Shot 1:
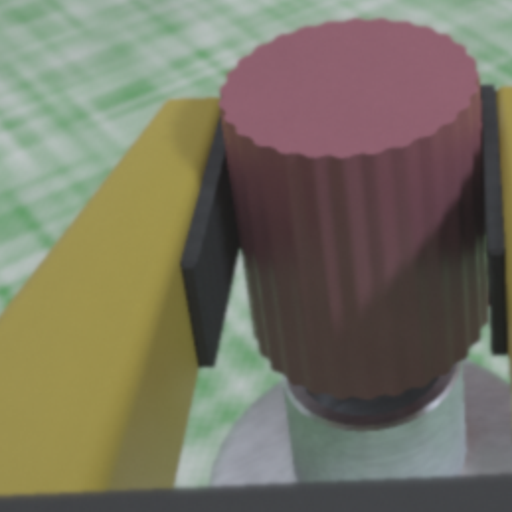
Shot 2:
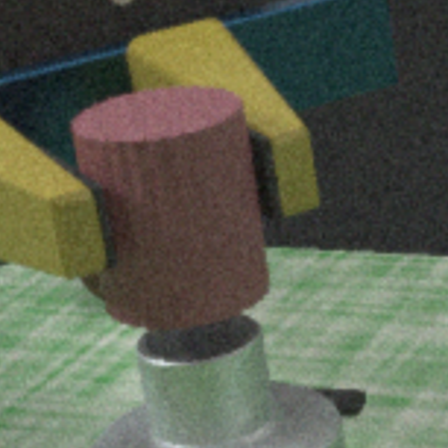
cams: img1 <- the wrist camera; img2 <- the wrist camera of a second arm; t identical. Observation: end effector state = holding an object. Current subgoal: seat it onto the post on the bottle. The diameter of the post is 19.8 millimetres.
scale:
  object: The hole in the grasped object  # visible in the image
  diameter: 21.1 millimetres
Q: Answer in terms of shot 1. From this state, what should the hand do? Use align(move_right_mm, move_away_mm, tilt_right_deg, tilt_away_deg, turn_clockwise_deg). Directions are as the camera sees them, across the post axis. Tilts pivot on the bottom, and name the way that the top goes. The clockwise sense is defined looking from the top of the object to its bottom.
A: align(-0.5, 0.0, 0, 0, 0)
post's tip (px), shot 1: x=371, y=358
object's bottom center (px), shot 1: x=372, y=310
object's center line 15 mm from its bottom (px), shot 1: x=361, y=196
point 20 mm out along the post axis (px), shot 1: x=359, y=211
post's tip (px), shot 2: x=198, y=336
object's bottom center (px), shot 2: x=188, y=296
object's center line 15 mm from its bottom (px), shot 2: x=172, y=202
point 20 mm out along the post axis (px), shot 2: x=176, y=213
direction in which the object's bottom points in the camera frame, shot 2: [0.11, 0.89, 0.45]
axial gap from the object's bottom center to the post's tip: 6.8 mm
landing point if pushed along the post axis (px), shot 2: x=195, y=337
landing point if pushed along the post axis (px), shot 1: x=376, y=358
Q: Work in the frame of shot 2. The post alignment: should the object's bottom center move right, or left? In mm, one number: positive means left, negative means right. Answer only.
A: -0.4
